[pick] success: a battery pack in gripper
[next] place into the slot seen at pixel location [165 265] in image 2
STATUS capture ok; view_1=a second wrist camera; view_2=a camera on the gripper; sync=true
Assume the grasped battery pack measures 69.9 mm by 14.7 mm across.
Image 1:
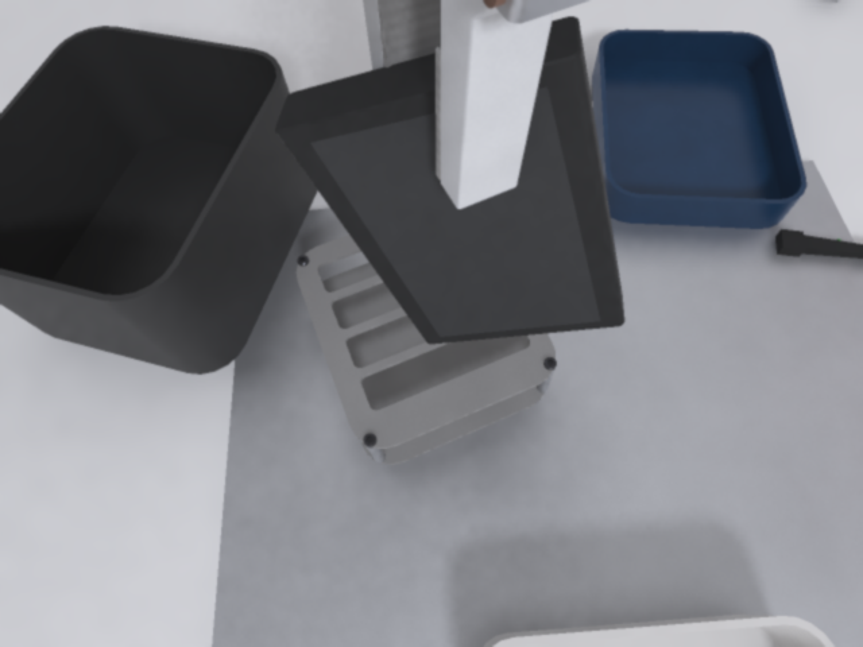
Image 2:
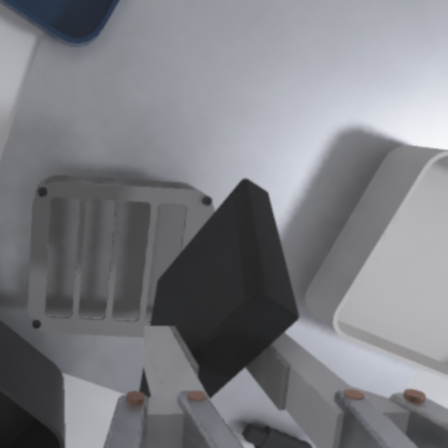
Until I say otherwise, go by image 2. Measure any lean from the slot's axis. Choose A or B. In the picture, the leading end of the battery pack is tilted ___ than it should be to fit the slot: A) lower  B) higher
B

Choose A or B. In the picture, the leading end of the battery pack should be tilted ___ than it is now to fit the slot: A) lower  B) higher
A

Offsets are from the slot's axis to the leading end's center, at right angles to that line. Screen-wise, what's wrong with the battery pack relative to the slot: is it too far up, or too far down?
It's too far up on the screen.

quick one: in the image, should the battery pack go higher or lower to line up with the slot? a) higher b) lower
b

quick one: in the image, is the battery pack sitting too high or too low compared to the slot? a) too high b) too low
a

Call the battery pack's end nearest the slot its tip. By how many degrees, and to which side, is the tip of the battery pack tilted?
14° to the right

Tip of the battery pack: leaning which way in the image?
Right

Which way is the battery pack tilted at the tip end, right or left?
Right

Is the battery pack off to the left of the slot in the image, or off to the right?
It's off to the right.

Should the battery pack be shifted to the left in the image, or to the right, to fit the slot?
It should be shifted to the left.

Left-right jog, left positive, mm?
12.4 mm

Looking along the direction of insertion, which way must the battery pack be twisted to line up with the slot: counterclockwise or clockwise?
counterclockwise

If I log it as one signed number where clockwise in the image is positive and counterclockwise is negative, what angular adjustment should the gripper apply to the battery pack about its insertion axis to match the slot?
-27°

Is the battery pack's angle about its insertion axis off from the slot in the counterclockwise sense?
No.

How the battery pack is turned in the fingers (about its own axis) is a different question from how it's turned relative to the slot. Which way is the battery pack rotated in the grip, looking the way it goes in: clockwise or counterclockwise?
clockwise

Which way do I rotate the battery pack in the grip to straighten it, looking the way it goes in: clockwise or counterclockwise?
counterclockwise
